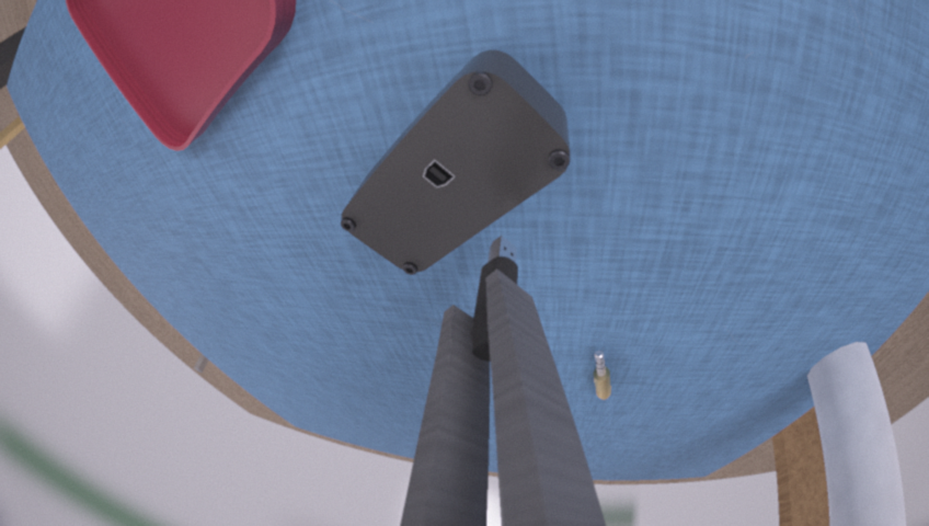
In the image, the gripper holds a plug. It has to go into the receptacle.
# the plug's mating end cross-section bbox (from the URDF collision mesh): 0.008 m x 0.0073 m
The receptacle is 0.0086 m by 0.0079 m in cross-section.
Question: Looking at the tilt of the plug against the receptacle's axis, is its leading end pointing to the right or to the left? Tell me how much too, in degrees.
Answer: Left, 2°
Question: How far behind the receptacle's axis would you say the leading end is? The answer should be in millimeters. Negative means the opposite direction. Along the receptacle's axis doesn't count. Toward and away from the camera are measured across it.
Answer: 18
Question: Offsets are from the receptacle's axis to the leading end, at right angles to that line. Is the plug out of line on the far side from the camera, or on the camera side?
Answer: On the far side from the camera, 18 mm.
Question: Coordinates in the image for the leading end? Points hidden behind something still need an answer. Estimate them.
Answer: (502, 246)
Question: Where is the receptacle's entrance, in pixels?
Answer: (437, 175)
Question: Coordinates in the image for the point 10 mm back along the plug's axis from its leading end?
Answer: (500, 264)
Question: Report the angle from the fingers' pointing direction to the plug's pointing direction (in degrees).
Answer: 10°
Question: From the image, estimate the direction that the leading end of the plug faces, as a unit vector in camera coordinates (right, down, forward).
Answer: [0.14, -0.68, 0.72]
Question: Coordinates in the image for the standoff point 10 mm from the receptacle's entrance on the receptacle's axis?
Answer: (429, 191)
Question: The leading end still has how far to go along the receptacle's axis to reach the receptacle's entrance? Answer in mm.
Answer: 6 mm
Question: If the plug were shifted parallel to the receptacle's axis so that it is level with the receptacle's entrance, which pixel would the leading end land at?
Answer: (504, 234)
